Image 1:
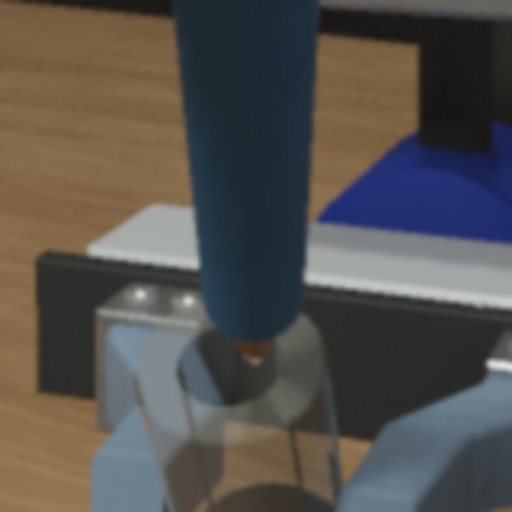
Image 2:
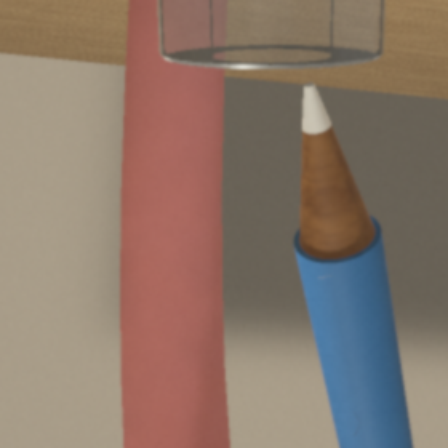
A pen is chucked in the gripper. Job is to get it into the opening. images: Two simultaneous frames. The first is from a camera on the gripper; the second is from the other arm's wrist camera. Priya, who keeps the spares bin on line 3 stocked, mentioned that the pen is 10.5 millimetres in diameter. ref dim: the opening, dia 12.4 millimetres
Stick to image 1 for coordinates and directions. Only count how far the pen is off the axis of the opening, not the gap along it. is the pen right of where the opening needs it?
yes
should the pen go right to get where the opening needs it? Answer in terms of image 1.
no
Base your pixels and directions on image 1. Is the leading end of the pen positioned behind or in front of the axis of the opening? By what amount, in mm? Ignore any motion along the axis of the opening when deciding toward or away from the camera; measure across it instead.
In front, 2.8 mm
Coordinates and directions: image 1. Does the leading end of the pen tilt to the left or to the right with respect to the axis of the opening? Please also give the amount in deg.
Left, 3 deg
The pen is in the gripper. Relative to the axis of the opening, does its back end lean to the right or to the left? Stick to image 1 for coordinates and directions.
Right
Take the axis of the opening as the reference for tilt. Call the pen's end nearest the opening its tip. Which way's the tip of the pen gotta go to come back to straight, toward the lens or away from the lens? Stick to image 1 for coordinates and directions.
Toward
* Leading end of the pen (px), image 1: (255, 360)
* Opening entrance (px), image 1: (229, 364)
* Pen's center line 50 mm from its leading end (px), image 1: (250, 159)
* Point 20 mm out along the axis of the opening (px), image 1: (205, 245)
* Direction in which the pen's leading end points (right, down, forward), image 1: [0.03, 0.26, 0.97]
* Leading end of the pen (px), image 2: (309, 84)
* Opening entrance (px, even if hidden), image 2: (271, 55)
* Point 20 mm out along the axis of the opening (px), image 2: (272, 241)
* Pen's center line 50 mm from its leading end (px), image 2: (369, 408)
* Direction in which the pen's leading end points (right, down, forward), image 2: [-0.19, -0.79, -0.58]
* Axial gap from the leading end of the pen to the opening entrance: 3.2 mm
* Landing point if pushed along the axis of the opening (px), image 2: (309, 53)
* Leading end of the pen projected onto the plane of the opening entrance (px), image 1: (258, 378)
